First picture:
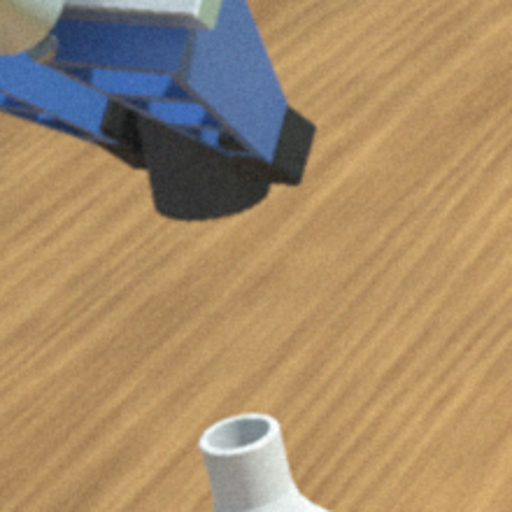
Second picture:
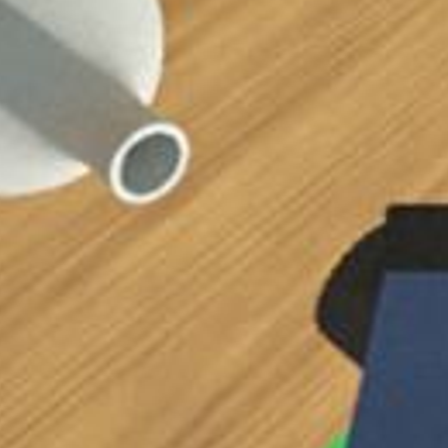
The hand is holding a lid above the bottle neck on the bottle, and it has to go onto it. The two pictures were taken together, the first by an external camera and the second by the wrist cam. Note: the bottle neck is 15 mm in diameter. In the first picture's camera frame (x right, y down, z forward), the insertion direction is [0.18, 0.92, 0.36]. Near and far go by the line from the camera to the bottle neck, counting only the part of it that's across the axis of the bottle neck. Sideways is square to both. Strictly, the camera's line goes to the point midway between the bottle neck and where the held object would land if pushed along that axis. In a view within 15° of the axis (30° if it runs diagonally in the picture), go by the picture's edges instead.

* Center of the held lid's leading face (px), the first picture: [212, 196]
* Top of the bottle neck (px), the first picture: [238, 433]
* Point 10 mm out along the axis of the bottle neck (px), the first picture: [226, 386]
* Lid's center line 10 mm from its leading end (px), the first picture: [203, 146]
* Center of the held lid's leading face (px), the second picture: [368, 278]
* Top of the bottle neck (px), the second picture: [150, 164]
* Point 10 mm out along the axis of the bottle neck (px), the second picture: [185, 193]
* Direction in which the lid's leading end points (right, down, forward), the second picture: [-0.71, -0.55, 0.44]
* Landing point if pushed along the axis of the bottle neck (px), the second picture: [192, 140]
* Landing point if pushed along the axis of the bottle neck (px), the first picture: [264, 411]
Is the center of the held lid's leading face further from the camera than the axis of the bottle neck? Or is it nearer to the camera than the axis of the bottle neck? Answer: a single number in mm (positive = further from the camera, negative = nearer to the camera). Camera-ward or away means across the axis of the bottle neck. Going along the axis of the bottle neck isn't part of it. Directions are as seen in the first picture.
6
